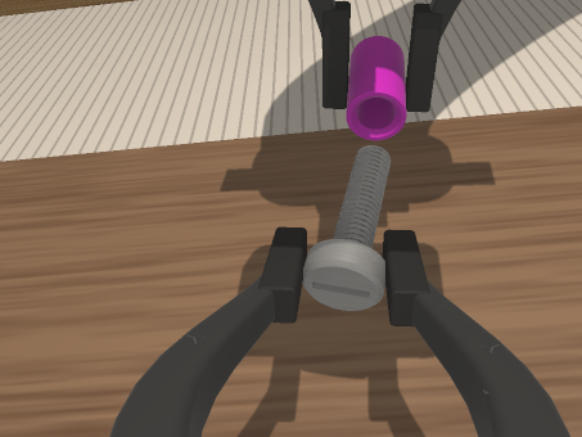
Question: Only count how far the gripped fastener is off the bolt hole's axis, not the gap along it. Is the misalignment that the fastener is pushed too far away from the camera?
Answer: Yes

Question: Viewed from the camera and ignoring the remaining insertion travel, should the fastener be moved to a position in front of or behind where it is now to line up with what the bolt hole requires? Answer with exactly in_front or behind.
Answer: in_front

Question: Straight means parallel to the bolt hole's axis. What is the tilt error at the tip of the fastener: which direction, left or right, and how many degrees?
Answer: Right, 8.5°

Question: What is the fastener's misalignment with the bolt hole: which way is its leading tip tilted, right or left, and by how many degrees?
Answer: Right, 8.5 degrees

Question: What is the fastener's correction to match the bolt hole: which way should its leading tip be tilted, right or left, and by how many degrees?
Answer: Left, 8.5 degrees
